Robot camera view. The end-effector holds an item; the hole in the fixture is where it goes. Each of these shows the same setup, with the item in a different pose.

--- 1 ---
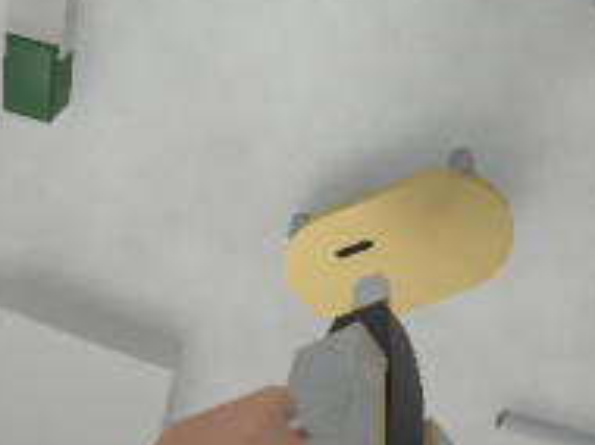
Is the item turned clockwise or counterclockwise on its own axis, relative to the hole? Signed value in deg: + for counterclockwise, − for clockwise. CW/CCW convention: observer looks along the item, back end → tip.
0
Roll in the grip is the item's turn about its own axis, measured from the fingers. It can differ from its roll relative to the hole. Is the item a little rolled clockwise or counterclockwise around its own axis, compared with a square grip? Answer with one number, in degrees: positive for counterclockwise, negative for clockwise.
-4
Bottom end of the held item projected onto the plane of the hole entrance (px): (375, 242)

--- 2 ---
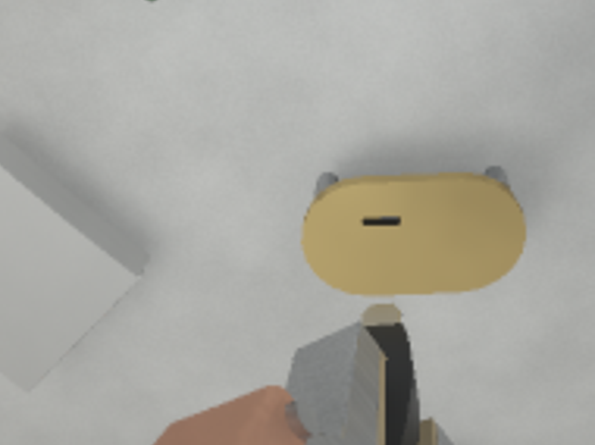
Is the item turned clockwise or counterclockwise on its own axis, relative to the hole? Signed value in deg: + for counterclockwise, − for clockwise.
6
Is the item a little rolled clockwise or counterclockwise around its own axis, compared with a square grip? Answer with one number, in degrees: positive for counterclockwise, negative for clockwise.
-23
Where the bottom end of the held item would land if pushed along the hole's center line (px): (382, 246)

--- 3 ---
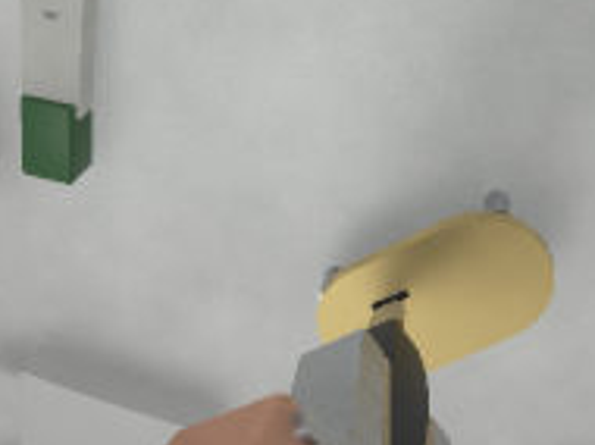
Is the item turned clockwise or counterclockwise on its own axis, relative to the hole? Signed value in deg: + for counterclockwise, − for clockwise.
0
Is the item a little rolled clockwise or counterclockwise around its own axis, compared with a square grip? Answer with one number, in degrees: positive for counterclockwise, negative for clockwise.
0
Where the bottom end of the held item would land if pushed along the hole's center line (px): (389, 300)

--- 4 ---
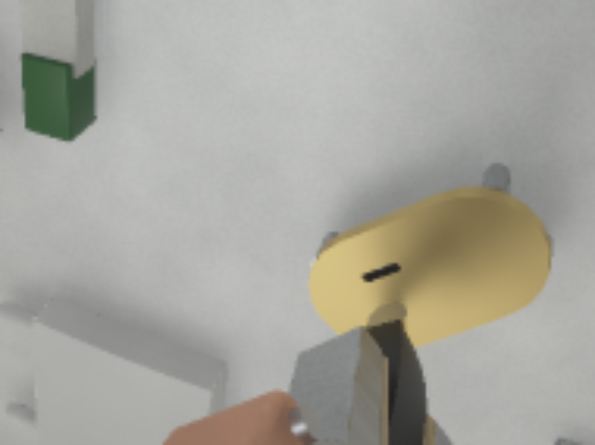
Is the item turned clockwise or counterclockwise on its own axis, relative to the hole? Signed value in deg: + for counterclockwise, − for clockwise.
-9
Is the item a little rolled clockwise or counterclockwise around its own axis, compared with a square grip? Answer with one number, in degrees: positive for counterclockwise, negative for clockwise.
-9
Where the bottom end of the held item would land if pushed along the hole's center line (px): (389, 302)

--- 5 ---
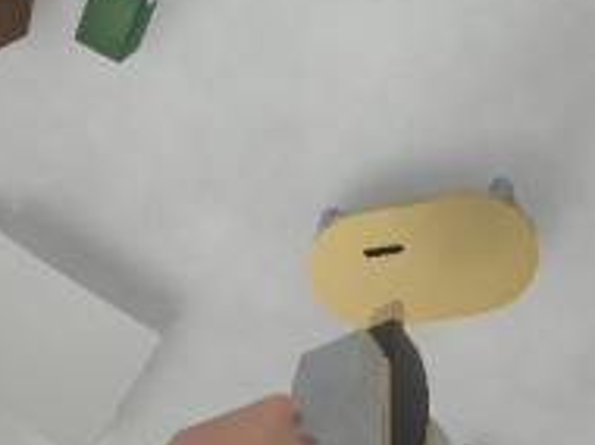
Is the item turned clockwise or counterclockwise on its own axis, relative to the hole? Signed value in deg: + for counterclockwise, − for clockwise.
18
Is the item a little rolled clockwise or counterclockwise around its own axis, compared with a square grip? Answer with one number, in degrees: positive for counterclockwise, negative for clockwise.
0
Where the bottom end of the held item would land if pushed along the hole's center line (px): (395, 267)
